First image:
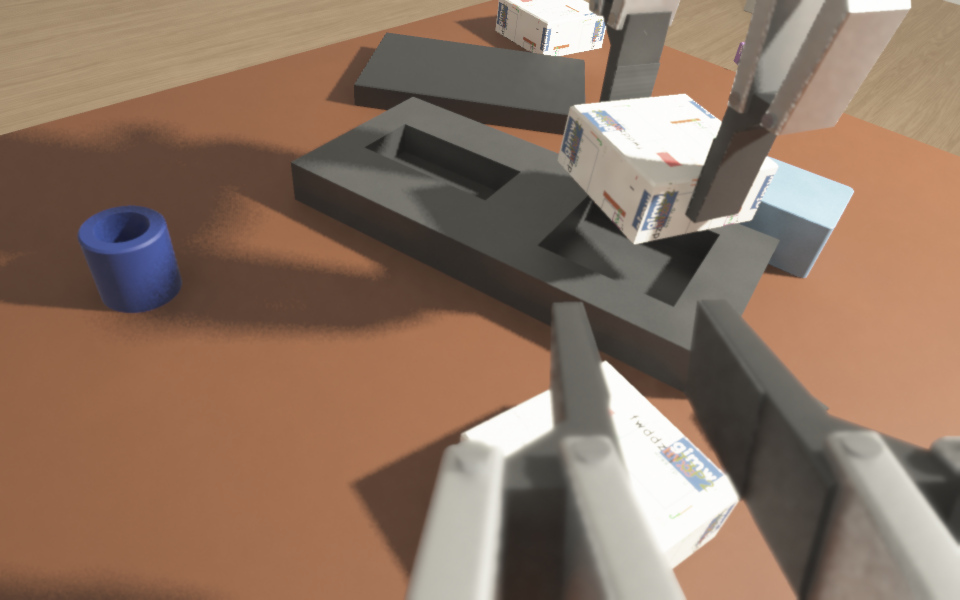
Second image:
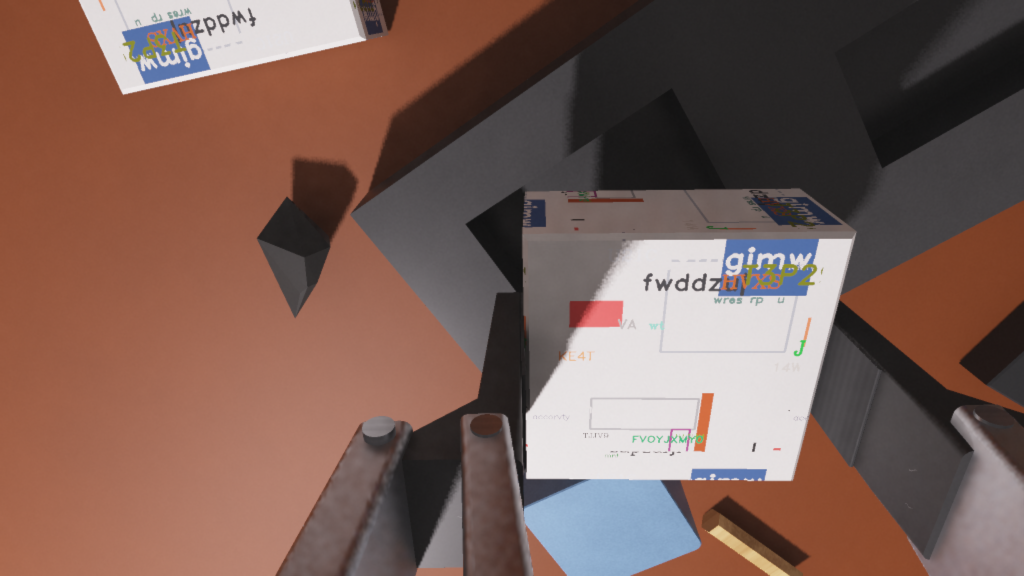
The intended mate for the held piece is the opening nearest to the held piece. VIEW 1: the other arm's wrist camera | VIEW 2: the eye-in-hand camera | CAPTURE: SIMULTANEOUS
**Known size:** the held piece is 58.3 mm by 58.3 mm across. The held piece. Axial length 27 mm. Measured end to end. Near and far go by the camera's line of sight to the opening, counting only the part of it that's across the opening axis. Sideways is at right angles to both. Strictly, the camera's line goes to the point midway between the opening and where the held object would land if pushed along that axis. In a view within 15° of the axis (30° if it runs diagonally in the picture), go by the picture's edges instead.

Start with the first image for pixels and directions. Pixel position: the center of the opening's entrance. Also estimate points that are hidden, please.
(631, 239)
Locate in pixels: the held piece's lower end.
(651, 191)
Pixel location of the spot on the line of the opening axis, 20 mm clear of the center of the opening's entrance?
(643, 201)
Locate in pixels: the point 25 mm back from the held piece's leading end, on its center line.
(670, 137)
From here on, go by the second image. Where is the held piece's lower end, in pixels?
(649, 307)
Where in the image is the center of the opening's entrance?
(623, 253)
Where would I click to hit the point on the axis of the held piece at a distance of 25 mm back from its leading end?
(670, 367)
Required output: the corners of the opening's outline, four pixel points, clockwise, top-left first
(465, 224), (671, 88), (775, 280), (585, 383)
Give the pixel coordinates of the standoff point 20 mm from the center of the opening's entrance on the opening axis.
(637, 284)
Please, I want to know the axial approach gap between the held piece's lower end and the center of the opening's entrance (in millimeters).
22 mm
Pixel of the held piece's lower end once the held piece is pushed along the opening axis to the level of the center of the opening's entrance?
(633, 270)
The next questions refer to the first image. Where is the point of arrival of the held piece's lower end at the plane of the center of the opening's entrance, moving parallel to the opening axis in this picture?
(637, 233)
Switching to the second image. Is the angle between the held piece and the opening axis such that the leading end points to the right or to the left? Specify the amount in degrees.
right, 2°
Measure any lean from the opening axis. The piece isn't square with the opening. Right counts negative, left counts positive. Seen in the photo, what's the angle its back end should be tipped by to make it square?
-2°
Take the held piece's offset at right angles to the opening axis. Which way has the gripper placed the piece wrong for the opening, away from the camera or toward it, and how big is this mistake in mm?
Away from the camera, 6 mm.
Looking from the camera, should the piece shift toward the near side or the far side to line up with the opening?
Near side
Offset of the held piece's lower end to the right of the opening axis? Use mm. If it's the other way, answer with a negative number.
1
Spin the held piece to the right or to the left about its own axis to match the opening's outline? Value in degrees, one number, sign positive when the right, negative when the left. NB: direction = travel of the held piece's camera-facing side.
-33
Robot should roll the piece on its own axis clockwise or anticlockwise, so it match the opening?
anticlockwise
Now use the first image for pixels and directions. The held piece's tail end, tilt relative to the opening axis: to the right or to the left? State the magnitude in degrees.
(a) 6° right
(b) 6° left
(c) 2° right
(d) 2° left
c
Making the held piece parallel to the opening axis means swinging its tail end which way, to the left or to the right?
left
